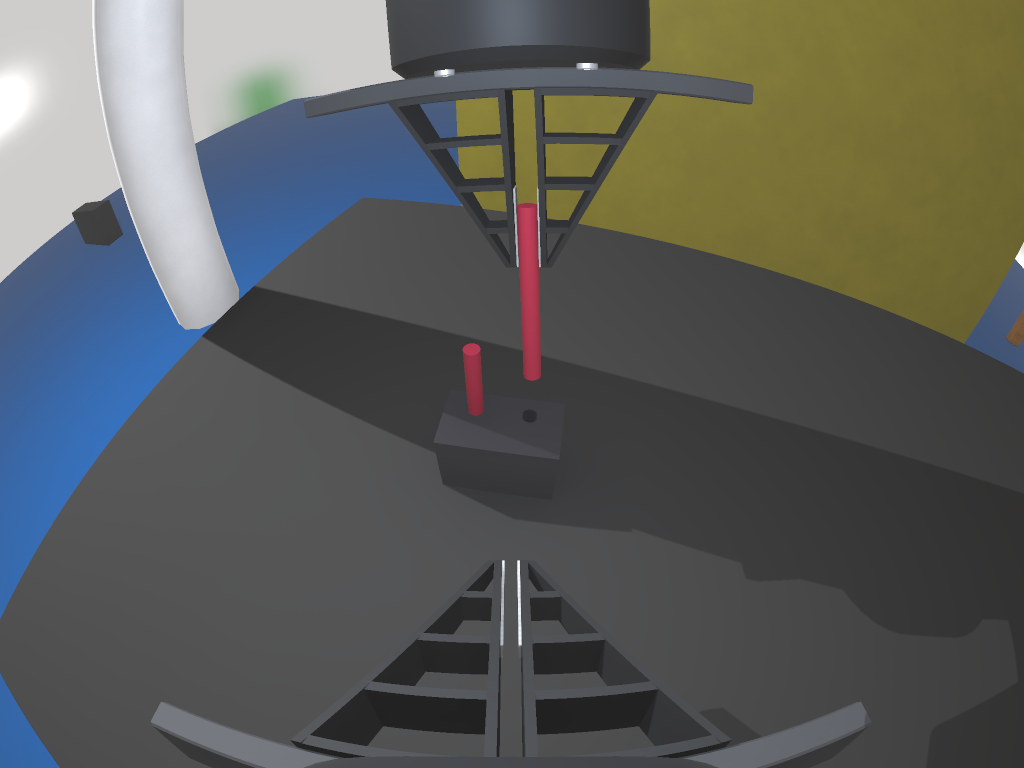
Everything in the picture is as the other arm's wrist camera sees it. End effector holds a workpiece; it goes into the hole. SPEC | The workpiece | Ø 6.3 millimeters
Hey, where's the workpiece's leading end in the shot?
[532, 375]
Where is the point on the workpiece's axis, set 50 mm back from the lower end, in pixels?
[528, 244]
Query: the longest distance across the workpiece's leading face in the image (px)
17 px
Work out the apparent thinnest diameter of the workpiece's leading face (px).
10 px
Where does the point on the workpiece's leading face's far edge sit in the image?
[532, 370]
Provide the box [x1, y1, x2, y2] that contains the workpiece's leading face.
[523, 370, 541, 380]
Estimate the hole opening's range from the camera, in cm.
18.0 cm
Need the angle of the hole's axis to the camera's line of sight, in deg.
39°
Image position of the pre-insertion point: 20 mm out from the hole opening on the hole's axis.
[531, 382]
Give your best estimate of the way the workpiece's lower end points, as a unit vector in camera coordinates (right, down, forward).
[0.05, 0.80, 0.59]
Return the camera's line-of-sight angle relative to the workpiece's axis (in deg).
54°
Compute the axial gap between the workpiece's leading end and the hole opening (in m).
0.0240 m
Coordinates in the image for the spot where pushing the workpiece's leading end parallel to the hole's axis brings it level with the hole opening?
[529, 416]
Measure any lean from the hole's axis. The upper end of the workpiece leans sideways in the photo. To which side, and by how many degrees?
Left, 4°
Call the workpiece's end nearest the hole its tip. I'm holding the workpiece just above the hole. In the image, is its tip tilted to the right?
Yes
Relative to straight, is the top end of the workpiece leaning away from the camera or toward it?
It leans 10 degrees away from the camera.
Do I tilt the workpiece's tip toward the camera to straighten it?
No.
